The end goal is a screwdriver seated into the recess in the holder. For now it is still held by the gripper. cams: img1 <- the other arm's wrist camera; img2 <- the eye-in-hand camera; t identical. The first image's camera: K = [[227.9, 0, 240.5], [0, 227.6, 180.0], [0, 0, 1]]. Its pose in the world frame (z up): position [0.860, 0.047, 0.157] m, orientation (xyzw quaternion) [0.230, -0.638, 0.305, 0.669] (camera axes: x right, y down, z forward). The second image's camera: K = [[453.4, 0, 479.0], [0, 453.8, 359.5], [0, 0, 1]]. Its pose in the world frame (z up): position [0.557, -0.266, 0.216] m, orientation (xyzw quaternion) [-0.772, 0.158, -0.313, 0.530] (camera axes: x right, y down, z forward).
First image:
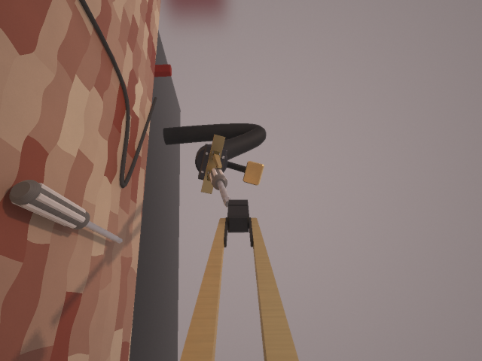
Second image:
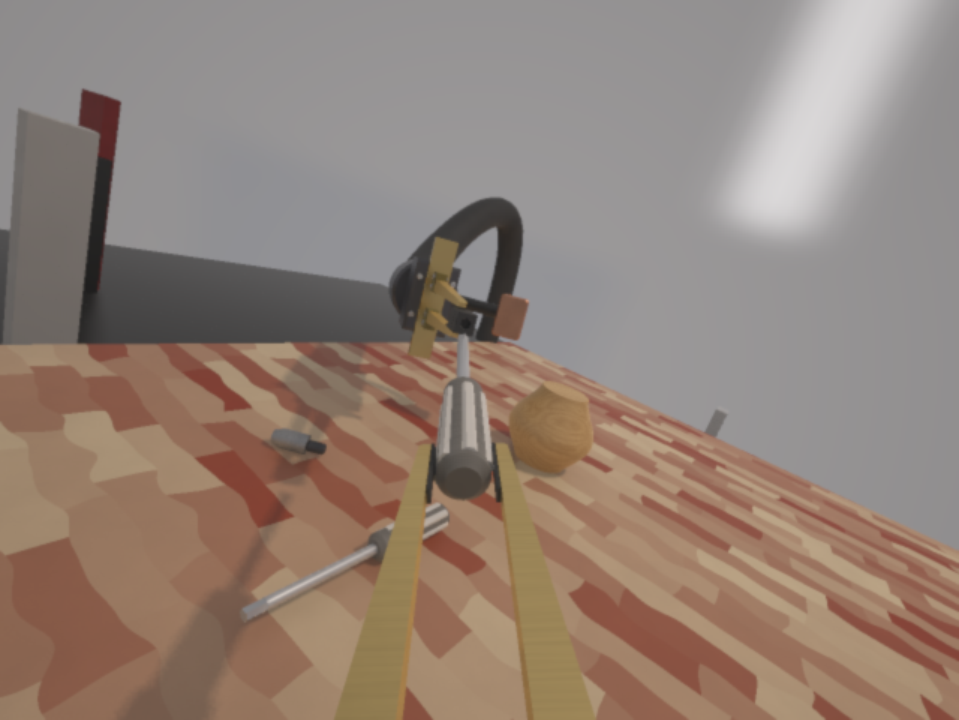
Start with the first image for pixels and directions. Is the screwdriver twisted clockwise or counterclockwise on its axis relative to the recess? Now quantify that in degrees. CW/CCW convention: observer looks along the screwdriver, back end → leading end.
Hard to tell from this view: somewhere between 12° clockwise and 19° counterclockwise. I'd look again from closer, or from another side.
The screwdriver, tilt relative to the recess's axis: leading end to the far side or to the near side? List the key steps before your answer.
Leading end at [228, 204]
50 mm back along its center line: [222, 189]
If it were straight, that would be at [230, 180]
The difference has a component of 8.4 px to the far side
At about 0.95 px/mm, that's 8.4 / 0.95 = 8.8 mm
Its back end leans asin(8.8 / 50) = 10° that way, so its leading end points to the near side
So: near side
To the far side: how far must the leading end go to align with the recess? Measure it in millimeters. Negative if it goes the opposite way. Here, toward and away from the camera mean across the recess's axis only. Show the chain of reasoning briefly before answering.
Leading end at [228, 204], recess at [238, 207]
Gap along the axis ≈ 8.9 mm
Pushed straight in, it lands at [227, 209]
Its miss has a component of 2.7 px to the far side
Scale that way ≈ 1.21 px/mm
Offset = 2.7 / 1.21 = 2.2 mm
So: -2.2
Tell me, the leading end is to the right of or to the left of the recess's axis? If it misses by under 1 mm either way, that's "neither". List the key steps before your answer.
Leading end at [228, 204], recess at [238, 207]
Gap along the axis ≈ 8.9 mm
Pushed straight in, it lands at [227, 209]
Its miss has a component of 10.4 px left
Scale that way ≈ 1.37 px/mm
Offset = 10.4 / 1.37 = 7.6 mm
So: left
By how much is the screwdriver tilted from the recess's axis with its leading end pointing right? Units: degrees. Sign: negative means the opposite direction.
+8
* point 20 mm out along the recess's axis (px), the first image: [238, 195]
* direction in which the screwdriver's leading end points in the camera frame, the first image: [0.17, 0.19, -0.97]
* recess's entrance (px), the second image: [465, 324]
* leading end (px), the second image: [462, 338]
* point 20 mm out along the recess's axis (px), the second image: [473, 329]
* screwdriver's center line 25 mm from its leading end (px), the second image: [462, 352]
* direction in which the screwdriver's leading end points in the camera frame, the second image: [-0.04, -0.34, 0.94]
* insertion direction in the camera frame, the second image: [-0.24, -0.23, 0.94]
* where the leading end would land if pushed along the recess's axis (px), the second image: [459, 335]
